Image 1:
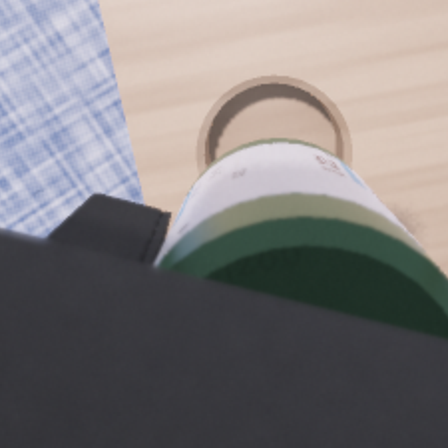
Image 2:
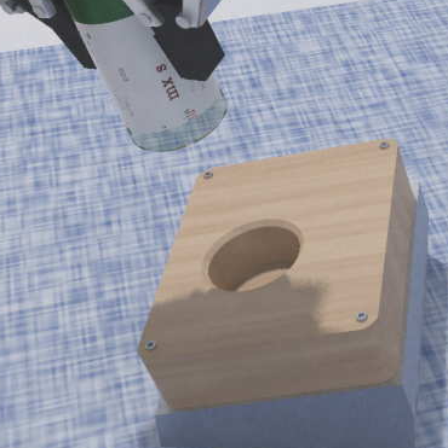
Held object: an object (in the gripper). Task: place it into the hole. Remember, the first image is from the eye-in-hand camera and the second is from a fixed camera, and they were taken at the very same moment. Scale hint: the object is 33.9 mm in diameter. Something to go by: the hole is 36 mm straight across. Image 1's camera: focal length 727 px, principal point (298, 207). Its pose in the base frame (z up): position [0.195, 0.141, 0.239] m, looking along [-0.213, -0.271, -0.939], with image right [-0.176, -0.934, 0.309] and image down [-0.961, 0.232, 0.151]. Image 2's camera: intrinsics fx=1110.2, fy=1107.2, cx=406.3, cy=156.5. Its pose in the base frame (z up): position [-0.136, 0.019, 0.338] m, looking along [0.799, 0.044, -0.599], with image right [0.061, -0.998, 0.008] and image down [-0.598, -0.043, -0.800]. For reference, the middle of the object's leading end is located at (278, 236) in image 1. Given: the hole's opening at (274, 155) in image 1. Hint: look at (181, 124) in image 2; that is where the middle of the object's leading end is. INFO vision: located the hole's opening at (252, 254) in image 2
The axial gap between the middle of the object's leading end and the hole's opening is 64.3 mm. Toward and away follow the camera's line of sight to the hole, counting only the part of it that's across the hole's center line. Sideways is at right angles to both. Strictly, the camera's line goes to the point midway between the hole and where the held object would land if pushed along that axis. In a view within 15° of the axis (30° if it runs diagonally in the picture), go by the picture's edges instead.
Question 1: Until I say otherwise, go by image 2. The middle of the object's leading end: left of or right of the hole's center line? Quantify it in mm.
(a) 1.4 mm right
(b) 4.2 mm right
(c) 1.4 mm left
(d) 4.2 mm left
d
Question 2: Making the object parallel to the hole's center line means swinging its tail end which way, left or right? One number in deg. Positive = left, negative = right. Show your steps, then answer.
Leading end at (181, 124)
30 mm back along its center line: (148, 50)
If it were straight, that would be at (148, 50)
The difference has a component of 0.0 px right
At about 3.16 px/mm, that's 0.0 / 3.16 = 0.0 mm
Its tail end leans asin(0.0 / 30) = 0° that way
So: 0
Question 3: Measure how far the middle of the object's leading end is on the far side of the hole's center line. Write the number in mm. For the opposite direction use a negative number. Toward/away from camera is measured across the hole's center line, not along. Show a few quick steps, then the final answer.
Leading end at (181, 124), hole at (252, 254)
Gap along the axis ≈ 64.3 mm
Pushed straight in, it lands at (244, 263)
Its miss has a component of 5.4 px towards the camera
Scale that way ≈ 1.61 px/mm
Offset = 5.4 / 1.61 = 3.4 mm
So: -3.4
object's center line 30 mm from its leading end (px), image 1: (286, 292)
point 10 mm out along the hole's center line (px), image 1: (276, 160)
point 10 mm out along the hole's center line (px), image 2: (243, 234)
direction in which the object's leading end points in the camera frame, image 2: [0.24, 0.79, 0.57]
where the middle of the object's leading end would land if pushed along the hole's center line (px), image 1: (269, 175)
